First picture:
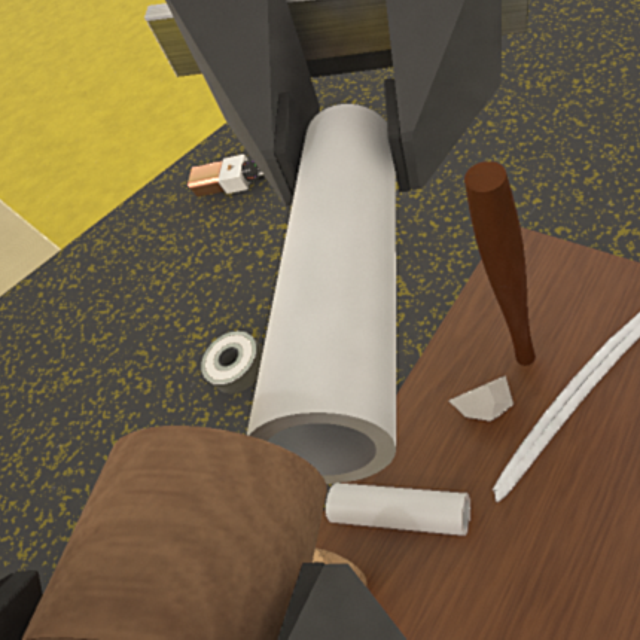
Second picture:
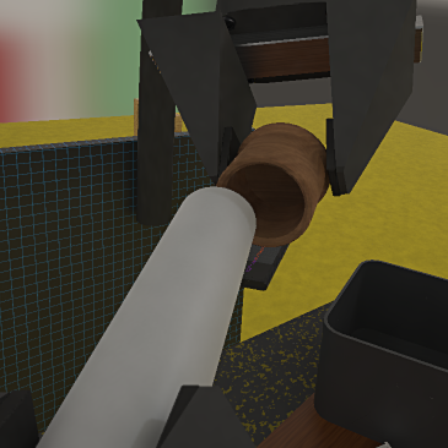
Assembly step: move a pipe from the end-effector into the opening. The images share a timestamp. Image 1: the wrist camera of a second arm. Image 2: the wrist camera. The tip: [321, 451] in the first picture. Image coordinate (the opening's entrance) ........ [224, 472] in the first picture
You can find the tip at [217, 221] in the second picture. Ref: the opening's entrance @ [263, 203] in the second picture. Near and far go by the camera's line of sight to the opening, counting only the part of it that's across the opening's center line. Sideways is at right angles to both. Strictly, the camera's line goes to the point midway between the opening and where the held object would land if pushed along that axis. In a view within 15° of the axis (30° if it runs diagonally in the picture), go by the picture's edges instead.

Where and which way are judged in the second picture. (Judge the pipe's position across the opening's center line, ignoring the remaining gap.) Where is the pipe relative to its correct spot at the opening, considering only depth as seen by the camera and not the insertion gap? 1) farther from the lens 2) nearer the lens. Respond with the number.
1

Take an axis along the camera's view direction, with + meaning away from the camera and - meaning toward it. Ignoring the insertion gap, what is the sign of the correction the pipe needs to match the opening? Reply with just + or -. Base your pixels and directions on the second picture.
-

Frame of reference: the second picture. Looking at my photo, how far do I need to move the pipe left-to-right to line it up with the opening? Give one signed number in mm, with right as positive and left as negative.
+6.9 mm

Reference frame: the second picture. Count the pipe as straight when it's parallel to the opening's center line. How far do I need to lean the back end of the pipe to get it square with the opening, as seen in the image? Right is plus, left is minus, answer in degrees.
-8°

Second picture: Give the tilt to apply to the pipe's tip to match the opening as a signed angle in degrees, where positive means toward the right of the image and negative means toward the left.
+8°
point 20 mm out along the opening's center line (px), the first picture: [269, 334]
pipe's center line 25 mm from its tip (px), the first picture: [335, 303]
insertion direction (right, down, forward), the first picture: [-0.07, 0.74, -0.67]
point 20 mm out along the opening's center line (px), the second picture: [236, 248]
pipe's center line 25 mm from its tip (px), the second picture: [187, 290]
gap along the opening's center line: 0.42 cm
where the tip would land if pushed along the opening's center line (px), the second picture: [223, 212]
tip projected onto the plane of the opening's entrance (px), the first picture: [314, 484]
